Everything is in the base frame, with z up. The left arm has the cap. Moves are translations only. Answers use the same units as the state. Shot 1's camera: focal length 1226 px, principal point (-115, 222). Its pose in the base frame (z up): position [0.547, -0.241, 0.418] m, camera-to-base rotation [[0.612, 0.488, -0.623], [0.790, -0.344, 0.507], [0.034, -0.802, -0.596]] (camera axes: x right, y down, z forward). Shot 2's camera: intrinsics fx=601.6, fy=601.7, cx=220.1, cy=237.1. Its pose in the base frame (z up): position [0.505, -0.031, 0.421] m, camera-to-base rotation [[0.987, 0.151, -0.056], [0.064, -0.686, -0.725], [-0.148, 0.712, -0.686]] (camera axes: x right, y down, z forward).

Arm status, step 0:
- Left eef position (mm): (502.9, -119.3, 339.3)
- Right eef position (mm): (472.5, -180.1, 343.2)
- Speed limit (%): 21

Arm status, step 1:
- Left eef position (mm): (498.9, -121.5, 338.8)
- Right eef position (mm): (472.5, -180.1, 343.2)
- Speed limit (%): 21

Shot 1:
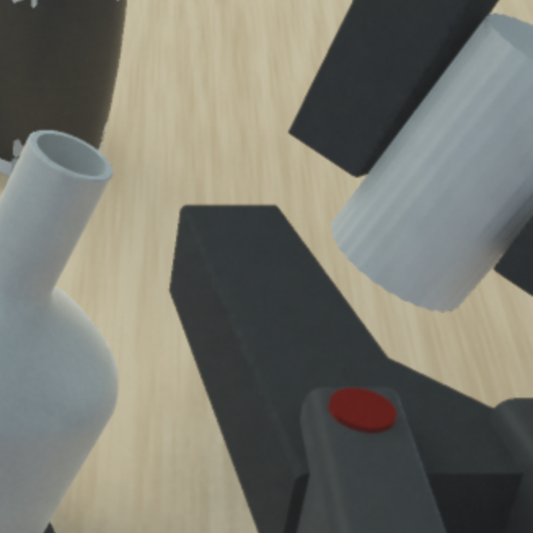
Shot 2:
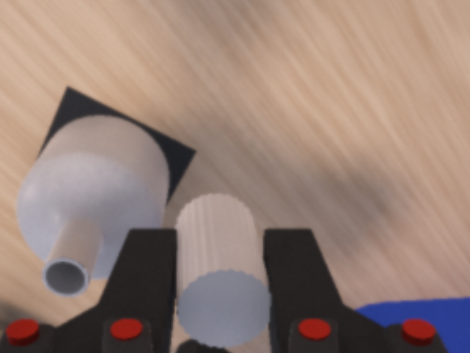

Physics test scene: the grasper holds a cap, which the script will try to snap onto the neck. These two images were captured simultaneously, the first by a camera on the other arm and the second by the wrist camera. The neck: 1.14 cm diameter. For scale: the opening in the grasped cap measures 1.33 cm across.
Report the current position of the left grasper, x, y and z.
(498.9, -121.5, 338.8)
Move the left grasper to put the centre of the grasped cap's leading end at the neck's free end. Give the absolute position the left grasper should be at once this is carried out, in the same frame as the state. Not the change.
(464.9, -141.5, 343.0)
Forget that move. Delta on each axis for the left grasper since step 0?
(-4.0, -2.2, -0.5)
